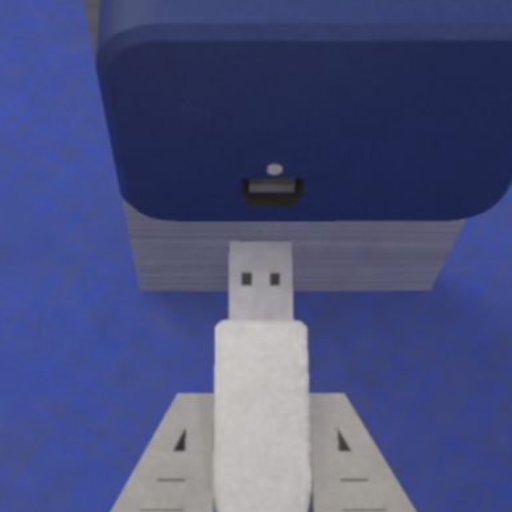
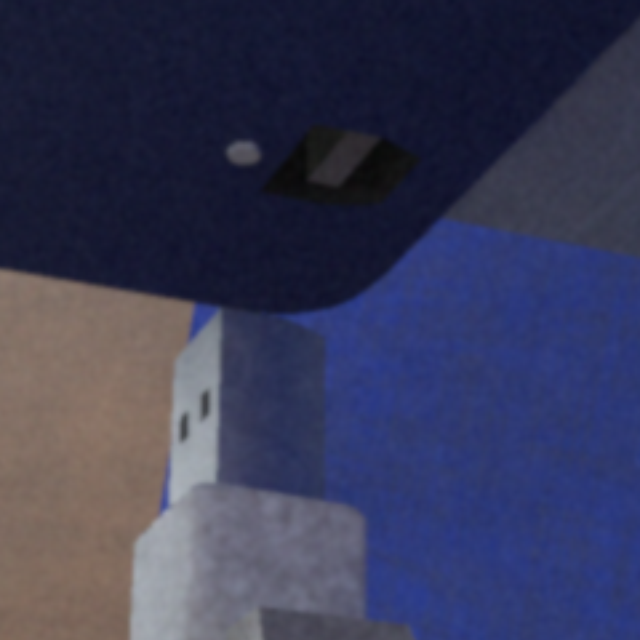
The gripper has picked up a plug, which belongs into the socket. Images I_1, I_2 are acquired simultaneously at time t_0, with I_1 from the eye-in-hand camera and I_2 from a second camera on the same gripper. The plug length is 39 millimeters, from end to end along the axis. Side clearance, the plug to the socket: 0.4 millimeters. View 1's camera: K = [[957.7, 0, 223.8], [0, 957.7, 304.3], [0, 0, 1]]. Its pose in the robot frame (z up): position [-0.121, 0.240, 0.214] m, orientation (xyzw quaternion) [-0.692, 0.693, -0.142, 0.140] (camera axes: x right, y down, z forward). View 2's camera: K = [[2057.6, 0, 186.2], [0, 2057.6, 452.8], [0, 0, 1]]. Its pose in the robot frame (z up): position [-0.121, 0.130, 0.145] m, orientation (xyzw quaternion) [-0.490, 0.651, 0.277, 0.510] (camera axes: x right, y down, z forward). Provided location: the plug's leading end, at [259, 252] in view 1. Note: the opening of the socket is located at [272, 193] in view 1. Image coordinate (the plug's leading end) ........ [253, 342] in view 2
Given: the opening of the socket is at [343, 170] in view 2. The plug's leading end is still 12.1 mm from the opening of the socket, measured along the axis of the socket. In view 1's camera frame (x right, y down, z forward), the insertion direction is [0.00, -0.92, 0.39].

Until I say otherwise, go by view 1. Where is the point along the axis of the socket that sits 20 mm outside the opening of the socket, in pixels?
[275, 323]
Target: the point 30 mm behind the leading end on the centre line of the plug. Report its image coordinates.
[260, 475]
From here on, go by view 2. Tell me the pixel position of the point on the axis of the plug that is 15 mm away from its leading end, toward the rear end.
[247, 571]
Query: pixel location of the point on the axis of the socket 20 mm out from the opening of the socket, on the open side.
[353, 459]
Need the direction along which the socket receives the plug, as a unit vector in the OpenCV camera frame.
[0.00, -0.92, 0.39]
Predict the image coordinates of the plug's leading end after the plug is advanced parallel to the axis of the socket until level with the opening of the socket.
[250, 171]
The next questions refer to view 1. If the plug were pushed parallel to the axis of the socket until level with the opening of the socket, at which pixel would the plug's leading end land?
[258, 173]
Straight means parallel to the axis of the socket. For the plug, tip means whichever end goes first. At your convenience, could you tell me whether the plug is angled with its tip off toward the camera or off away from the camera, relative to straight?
Away
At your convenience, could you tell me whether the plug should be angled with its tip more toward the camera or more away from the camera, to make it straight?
Toward
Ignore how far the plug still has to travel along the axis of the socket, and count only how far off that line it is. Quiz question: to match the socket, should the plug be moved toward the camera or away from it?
Away from it
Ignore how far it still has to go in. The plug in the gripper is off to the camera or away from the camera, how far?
To the camera, 5.6 mm.
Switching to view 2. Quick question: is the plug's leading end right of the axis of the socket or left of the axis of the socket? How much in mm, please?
Left, 5.9 mm
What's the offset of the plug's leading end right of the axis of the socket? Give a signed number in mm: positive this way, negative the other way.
-5.9
